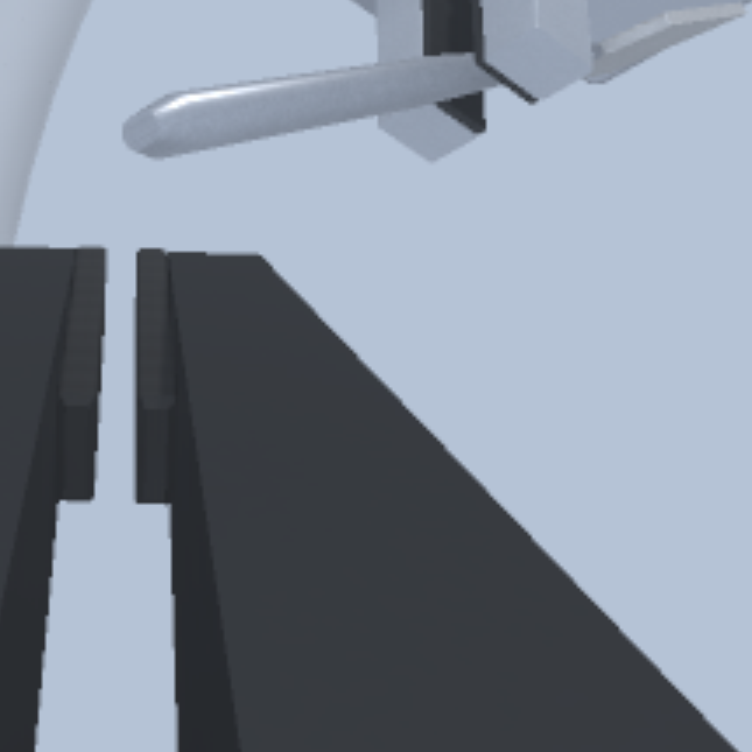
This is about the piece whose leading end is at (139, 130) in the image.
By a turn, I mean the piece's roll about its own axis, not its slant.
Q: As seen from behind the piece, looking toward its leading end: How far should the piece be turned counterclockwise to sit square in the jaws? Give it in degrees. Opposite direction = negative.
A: -6
